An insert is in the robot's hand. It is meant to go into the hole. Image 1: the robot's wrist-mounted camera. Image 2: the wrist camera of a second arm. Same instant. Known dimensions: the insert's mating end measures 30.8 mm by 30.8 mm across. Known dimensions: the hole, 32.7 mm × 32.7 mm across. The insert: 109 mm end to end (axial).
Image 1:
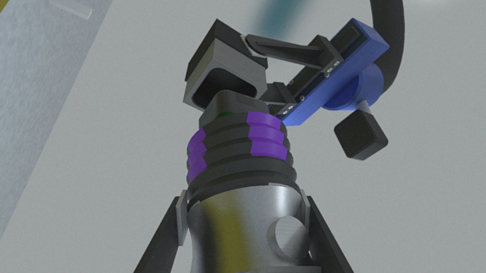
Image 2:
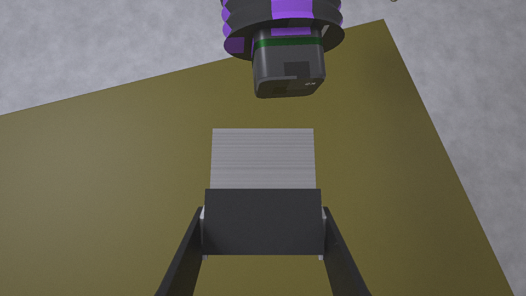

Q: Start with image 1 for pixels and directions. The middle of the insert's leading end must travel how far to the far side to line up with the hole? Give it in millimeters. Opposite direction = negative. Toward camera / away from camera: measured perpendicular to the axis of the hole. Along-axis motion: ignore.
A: +11

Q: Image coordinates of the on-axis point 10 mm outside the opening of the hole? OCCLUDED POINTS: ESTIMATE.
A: (223, 106)

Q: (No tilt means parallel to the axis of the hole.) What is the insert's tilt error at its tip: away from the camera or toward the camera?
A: The tip is off by 9.1° toward the camera.

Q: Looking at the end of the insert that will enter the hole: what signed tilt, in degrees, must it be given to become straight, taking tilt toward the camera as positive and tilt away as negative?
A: -9.1°

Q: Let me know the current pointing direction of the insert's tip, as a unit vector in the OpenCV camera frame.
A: [-0.10, -0.83, 0.55]

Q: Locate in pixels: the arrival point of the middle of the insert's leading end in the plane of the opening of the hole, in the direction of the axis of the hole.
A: (233, 82)

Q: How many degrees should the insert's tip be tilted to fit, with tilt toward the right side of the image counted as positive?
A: 6.1°

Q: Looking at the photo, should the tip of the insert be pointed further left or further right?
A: It should be pointed further right.

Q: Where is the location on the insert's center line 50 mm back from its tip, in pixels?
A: (241, 198)

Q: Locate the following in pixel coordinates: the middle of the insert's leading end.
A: (232, 112)

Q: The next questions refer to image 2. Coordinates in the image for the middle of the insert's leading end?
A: (288, 89)

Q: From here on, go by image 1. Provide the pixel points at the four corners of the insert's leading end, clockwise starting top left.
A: (220, 87), (269, 103), (242, 132), (197, 120)

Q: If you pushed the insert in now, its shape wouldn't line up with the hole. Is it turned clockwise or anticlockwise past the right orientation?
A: It's turned anticlockwise past it.

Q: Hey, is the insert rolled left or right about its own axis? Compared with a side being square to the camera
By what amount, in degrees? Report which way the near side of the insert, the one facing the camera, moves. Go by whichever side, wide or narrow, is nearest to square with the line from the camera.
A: Right, 32.1°

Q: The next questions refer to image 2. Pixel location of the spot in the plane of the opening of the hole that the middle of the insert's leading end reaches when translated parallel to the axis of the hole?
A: (289, 143)

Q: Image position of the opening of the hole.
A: (263, 143)

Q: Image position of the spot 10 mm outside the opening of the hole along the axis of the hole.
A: (263, 122)

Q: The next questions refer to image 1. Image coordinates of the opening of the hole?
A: (224, 95)

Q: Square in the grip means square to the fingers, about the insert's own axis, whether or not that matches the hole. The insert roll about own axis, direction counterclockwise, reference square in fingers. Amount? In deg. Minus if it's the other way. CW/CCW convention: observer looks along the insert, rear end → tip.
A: -30.3

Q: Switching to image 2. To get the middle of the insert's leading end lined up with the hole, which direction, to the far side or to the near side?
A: Near side

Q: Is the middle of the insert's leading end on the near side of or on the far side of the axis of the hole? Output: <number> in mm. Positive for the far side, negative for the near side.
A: +1

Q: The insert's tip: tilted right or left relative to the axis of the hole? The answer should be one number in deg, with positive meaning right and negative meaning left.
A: +4.3
